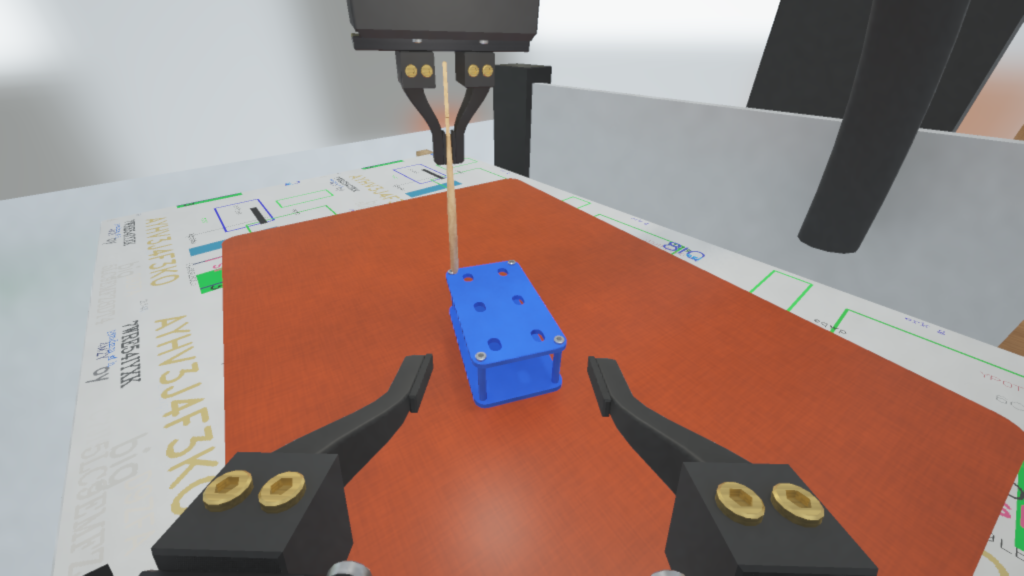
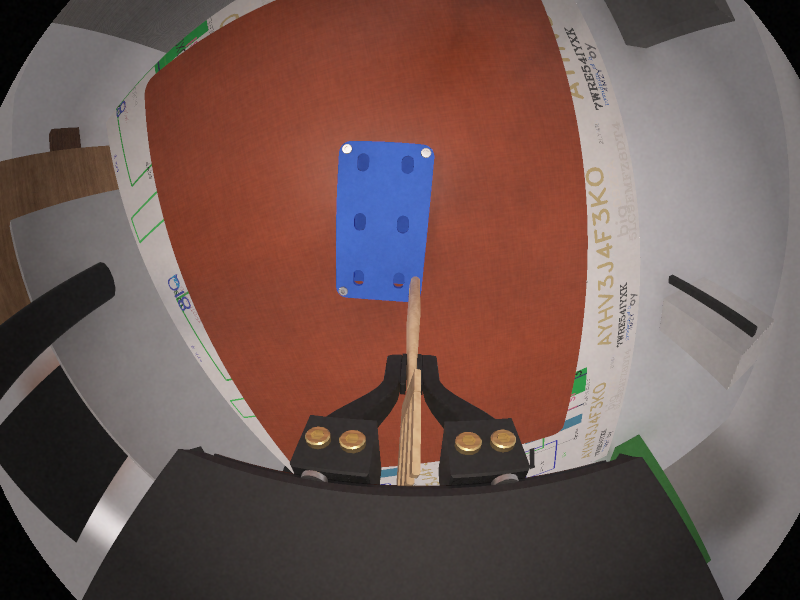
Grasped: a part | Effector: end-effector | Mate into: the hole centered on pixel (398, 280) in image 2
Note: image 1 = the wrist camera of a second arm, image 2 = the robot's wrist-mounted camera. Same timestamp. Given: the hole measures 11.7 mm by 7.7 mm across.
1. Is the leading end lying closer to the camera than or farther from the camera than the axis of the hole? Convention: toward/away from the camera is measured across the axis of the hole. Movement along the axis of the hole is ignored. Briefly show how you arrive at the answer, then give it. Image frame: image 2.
Image 2: leading end at [414, 281], hole at [398, 280]
Image 1: leading end at [454, 272], hole at [468, 277]
Let g be the gap along the axis, d the offset away from image 2's camera, and s the offset to the right in image 2
s ≈ 10.6 mm
In image 2 it looks -0.6 mm out along the axis: 0.35 g + 0.93 d - 0.08 s = -0.6
In image 1 it looks 4.7 mm out along the axis: 0.84 g + 0.53 d - 0.13 s = 4.7
Solving: g = 9.3 mm, d = -3.2 mm
=> Closer
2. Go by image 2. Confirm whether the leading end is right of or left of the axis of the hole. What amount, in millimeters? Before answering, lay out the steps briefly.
Leading end at [414, 281], hole at [398, 280]
Gap along the axis ≈ 9.3 mm
Pushed straight in, it lands at [414, 276]
Its miss has a component of 15.6 px right
Scale that way ≈ 1.47 px/mm
Offset = 15.6 / 1.47 = 10.6 mm
=> 10.6 mm right
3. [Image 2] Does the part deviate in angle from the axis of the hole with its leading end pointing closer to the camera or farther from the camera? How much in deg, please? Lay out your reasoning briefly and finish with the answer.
If it were straight, the part would be seen about 20° from end-on
It's seen about 22° from end-on
Its rear end leans 22 - 20 = 2° farther from the camera, so its leading end points closer to the camera
=> 2° closer
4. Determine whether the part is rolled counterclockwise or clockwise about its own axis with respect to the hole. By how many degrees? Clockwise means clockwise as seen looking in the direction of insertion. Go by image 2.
9° clockwise
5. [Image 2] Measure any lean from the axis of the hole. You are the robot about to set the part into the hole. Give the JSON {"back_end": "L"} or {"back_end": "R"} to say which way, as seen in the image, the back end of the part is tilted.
{"back_end": "L"}
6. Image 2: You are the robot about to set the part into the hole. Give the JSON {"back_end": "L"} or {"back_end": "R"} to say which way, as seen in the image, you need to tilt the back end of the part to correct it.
{"back_end": "R"}
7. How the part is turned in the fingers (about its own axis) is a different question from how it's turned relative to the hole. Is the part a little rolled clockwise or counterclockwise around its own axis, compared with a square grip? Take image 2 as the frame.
Clockwise
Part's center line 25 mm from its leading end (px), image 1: [453, 241]
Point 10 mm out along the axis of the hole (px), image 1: [467, 266]
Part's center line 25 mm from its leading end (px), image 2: [414, 297]
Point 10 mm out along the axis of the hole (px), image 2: [398, 286]
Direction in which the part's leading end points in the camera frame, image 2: [0.04, -0.42, 0.90]
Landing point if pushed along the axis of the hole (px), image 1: [455, 282]
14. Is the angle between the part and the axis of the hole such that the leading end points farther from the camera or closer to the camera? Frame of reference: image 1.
Closer
